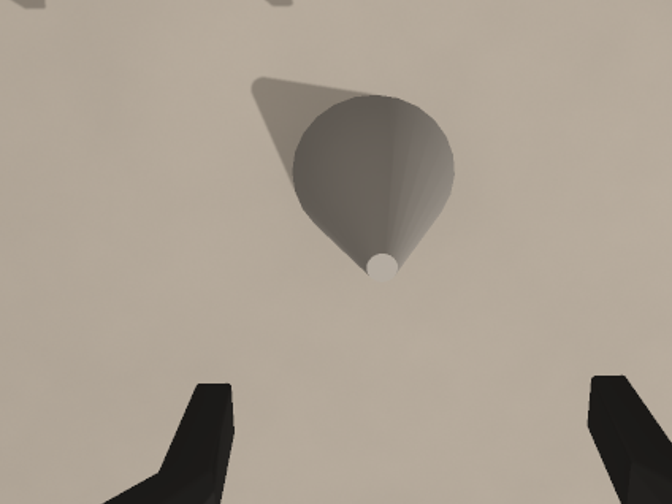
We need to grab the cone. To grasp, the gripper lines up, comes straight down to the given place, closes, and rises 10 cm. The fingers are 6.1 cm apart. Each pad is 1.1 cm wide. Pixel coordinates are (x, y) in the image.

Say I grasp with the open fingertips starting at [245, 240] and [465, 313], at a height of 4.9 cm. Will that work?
No
